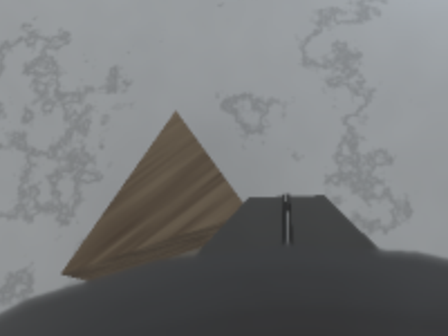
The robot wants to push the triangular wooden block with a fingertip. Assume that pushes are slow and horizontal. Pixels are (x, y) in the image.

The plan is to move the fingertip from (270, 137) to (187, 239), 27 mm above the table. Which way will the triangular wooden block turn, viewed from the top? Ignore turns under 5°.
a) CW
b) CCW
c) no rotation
a
